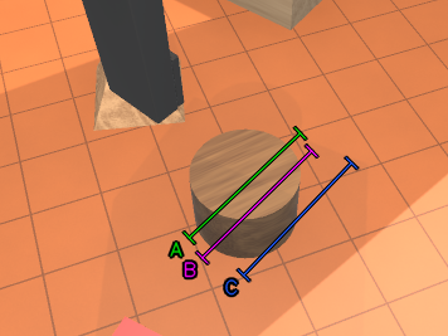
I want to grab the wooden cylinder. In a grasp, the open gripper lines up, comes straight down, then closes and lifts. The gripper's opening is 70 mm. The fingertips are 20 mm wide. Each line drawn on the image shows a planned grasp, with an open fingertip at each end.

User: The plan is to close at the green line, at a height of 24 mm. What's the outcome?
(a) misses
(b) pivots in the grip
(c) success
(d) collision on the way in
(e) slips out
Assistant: c
